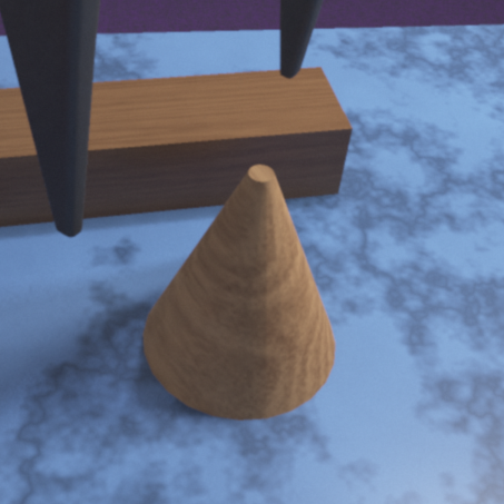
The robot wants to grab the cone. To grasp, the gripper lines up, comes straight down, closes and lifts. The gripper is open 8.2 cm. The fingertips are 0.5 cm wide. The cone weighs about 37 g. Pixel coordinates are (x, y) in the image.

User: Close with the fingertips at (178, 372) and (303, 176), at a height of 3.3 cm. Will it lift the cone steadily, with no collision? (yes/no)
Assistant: yes
